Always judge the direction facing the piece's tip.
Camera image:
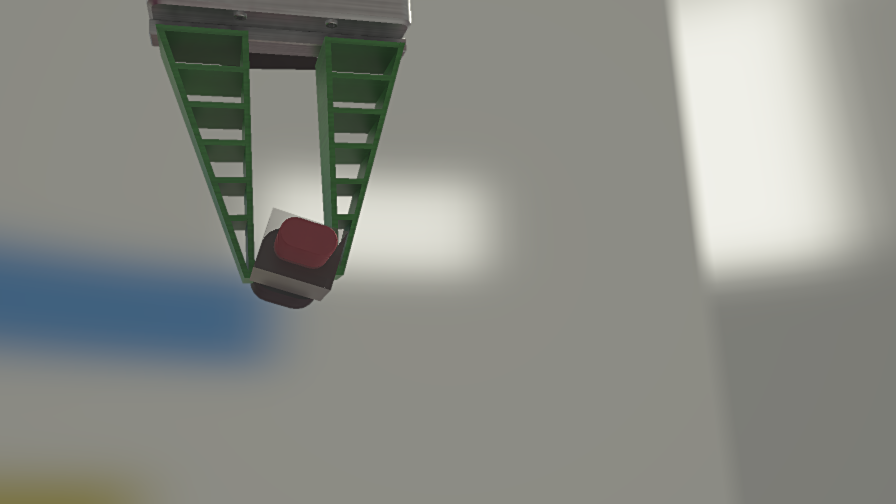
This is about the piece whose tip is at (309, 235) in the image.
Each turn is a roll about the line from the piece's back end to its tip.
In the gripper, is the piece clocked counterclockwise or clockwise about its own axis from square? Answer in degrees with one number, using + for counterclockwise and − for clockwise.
-19
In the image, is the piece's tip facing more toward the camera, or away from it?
toward
